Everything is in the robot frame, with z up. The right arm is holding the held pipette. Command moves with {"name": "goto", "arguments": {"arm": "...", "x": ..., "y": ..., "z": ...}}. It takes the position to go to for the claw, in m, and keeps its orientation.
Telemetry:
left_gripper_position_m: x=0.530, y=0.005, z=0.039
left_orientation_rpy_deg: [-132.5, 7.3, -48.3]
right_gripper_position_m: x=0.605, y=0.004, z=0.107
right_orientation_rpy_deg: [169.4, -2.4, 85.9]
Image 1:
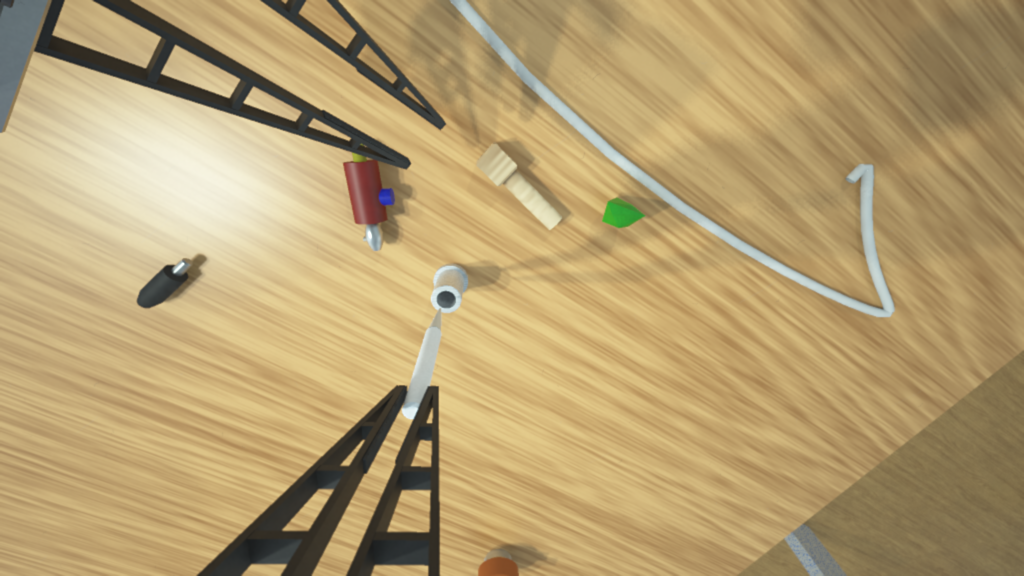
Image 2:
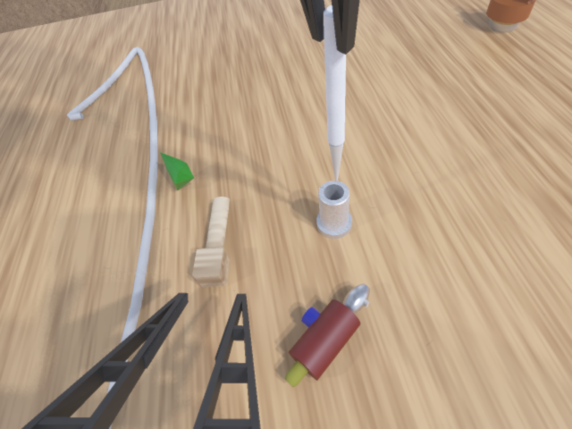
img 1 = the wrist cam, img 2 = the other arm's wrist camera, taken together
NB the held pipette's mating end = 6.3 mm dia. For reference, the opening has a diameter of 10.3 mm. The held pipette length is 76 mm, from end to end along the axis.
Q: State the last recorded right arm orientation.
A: [169.4, -2.4, 85.9]

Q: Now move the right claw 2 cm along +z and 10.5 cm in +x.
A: {"name": "goto", "arguments": {"arm": "right", "x": 0.710, "y": 0.004, "z": 0.127}}

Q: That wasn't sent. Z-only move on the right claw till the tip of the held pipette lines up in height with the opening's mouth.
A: {"name": "goto", "arguments": {"arm": "right", "x": 0.605, "y": 0.004, "z": 0.096}}
